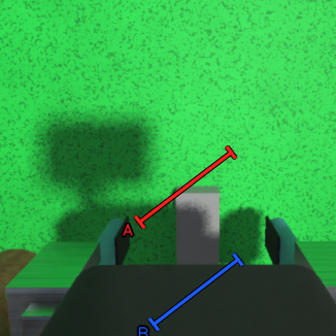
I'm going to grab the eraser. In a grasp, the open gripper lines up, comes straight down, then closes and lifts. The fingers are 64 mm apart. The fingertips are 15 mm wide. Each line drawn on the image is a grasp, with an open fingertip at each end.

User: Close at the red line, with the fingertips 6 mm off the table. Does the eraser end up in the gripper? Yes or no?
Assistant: No
